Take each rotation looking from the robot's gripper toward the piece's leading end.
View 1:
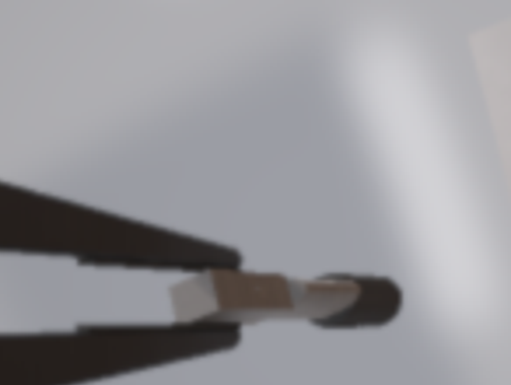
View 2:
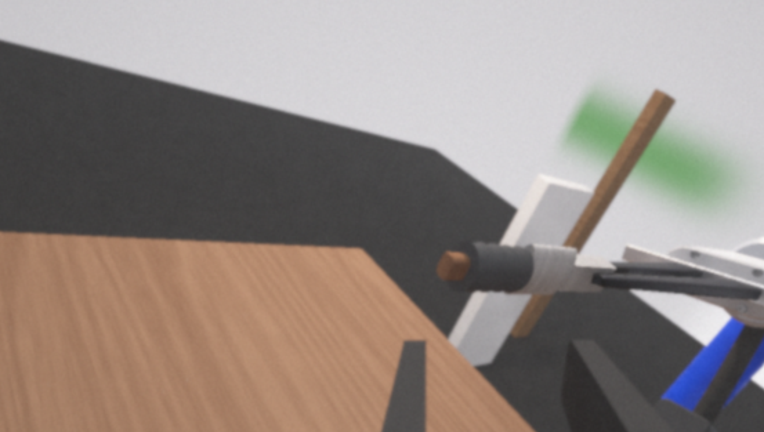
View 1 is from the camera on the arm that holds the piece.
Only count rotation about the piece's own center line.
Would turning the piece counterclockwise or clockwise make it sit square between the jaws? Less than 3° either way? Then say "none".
Clockwise
